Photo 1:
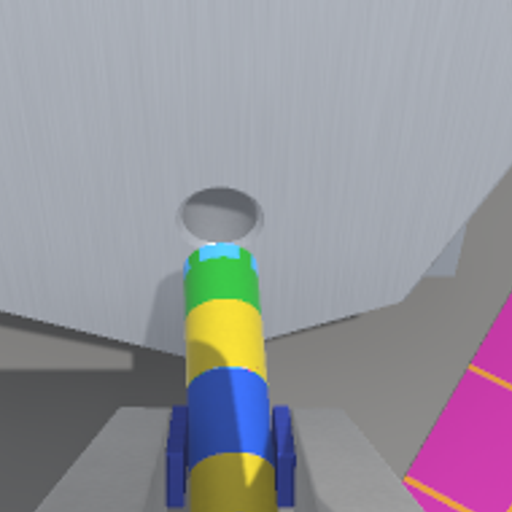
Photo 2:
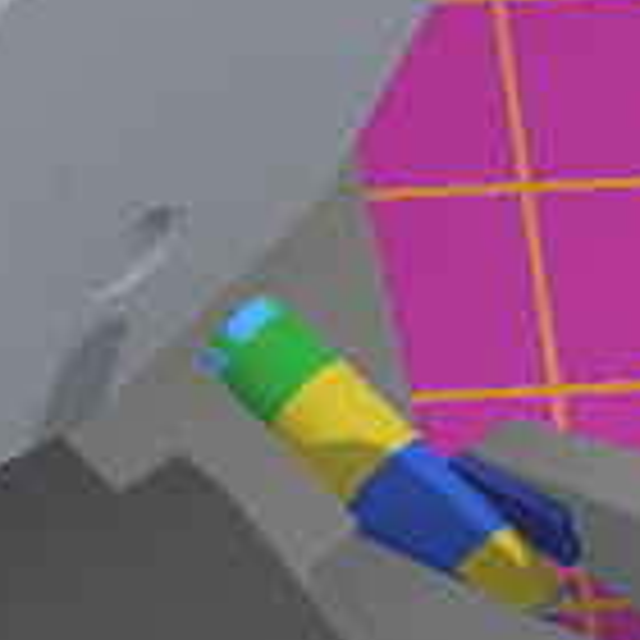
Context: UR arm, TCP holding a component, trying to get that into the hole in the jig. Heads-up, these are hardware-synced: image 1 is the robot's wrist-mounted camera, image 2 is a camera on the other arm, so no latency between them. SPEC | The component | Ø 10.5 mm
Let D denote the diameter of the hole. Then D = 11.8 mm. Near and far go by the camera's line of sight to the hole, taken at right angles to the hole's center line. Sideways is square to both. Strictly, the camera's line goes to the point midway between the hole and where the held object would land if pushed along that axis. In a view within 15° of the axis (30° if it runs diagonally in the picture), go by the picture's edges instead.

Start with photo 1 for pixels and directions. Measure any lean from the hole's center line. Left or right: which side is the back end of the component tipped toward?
Right
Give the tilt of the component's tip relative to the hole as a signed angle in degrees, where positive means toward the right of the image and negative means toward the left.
-2°
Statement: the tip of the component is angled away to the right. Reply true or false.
false
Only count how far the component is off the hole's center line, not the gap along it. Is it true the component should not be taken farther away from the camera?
No
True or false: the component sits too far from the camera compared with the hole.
False
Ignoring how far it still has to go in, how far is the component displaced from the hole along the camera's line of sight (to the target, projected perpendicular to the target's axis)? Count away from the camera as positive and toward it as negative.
-6.4 mm
